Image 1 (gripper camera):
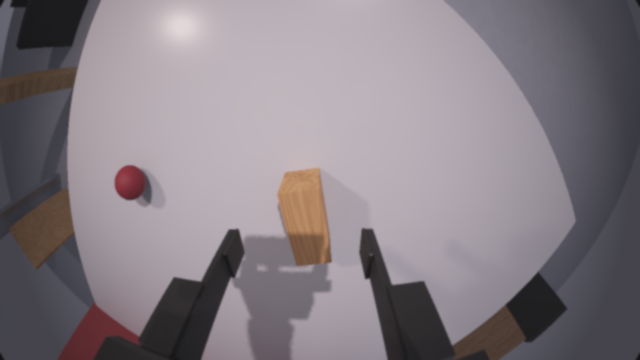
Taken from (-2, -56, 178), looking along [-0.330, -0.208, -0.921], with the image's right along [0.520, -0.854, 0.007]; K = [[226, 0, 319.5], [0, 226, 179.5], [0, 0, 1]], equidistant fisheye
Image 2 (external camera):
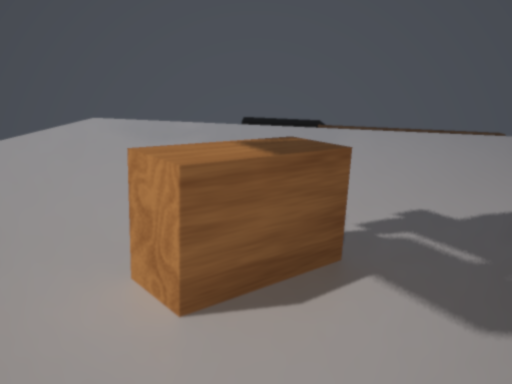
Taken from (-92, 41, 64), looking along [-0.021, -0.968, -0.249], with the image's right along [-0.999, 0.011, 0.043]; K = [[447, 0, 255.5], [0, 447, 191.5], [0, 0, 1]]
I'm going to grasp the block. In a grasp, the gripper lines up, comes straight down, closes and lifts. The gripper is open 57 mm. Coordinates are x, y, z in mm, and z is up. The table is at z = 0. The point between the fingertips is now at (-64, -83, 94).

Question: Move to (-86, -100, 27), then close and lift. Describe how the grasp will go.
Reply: It's held firmly, and lifts cleanly.
